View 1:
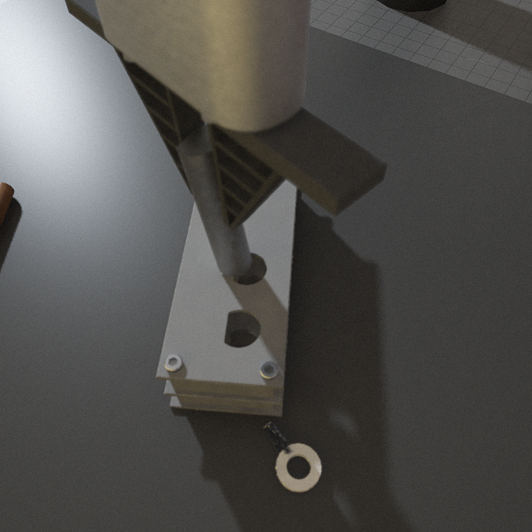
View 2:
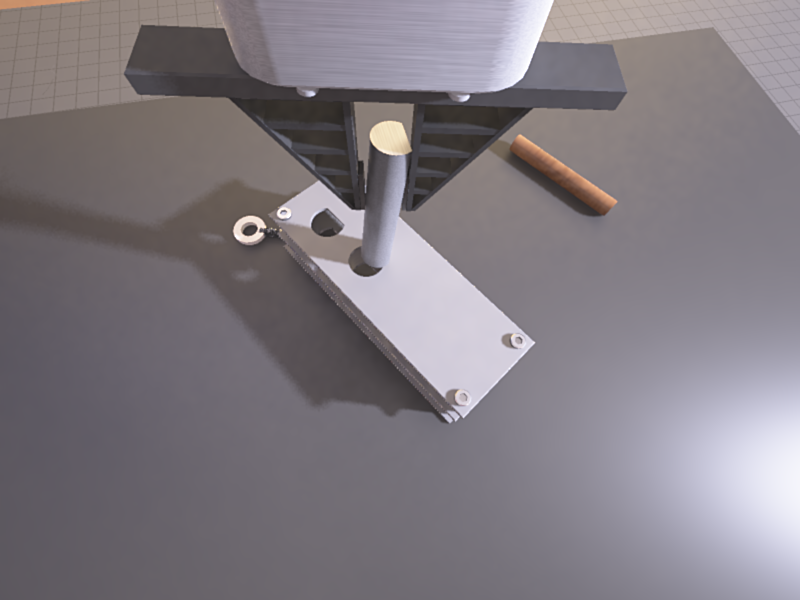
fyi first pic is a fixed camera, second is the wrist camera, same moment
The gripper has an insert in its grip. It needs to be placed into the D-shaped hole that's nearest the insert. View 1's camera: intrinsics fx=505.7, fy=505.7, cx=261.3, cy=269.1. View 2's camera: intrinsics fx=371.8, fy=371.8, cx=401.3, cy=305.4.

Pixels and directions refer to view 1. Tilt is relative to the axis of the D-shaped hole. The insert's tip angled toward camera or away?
toward
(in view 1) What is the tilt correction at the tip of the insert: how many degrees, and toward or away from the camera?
1.6° away from the camera
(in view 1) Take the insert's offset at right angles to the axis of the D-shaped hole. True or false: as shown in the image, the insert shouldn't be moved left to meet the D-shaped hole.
True
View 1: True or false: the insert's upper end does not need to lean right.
false
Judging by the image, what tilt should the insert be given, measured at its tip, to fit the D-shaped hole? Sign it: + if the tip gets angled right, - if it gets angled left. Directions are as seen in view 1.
-6.5°
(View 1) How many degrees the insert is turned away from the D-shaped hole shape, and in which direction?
28.7° clockwise
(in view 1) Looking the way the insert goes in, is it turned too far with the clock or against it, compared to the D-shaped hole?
With it
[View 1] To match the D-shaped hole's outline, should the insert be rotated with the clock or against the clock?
against
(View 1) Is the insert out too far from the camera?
Yes
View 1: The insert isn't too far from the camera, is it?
Yes, it is.
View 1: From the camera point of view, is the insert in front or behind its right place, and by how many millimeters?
Behind, 2.4 mm
